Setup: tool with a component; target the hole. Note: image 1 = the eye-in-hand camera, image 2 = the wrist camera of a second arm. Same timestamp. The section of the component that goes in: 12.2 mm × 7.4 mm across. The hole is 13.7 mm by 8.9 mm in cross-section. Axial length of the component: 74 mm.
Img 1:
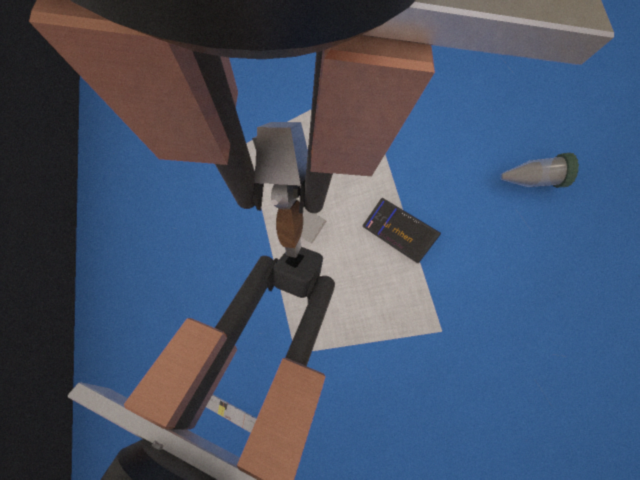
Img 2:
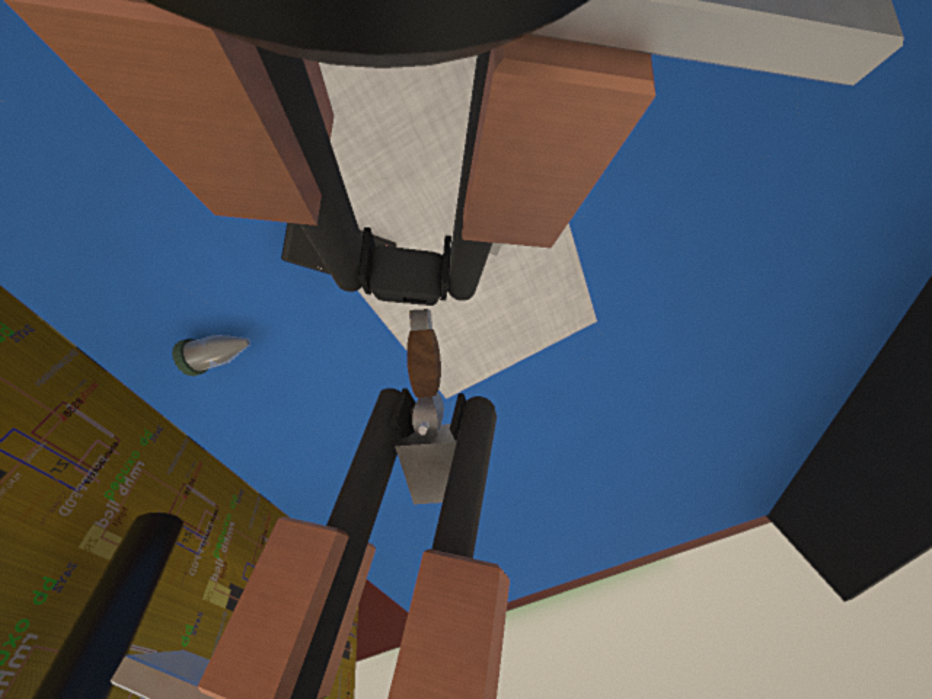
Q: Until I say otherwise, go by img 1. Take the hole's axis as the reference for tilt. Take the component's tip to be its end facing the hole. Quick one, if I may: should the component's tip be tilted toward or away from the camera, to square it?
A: Away

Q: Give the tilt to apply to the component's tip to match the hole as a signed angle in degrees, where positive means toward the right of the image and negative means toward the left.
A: -8°

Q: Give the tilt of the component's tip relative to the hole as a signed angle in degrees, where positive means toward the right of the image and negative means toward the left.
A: +8°

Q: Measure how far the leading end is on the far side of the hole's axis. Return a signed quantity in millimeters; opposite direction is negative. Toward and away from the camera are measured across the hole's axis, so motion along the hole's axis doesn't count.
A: +4

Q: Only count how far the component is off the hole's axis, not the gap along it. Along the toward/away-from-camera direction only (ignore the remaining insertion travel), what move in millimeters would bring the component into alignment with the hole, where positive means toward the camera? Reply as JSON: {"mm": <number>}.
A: {"mm": 4}

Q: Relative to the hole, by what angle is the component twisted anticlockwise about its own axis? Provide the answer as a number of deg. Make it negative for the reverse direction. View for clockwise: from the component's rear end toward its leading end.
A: +10
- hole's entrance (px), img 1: [294, 259]
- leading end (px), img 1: [293, 251]
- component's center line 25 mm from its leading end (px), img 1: [289, 217]
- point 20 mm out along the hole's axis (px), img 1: [296, 234]
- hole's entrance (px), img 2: [414, 300]
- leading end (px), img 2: [420, 310]
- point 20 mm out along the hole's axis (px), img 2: [410, 351]
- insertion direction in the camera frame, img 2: [0.08, -1.00, -0.01]
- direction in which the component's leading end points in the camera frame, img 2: [-0.08, -1.00, -0.05]
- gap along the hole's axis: 3 mm
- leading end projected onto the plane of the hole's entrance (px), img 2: [421, 302]
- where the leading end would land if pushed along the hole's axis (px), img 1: [293, 255]

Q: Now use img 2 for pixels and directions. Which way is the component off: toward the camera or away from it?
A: Away from the camera, 3 mm.

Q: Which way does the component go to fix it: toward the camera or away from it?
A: Toward the camera, 3 mm.
